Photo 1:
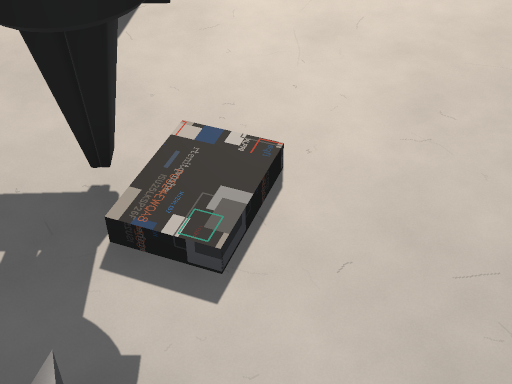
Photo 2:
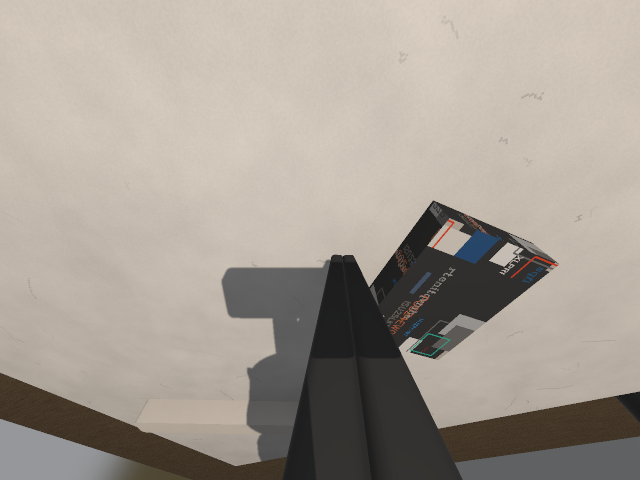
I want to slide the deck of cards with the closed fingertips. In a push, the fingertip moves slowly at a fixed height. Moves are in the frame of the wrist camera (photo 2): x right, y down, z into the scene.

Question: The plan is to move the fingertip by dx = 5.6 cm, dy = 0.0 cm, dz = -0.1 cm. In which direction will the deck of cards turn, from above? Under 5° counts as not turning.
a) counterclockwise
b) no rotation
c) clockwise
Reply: c

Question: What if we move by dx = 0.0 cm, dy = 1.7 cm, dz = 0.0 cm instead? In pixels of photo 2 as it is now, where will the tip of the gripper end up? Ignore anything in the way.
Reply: [341, 302]

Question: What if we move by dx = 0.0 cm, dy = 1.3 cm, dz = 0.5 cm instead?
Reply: [340, 291]
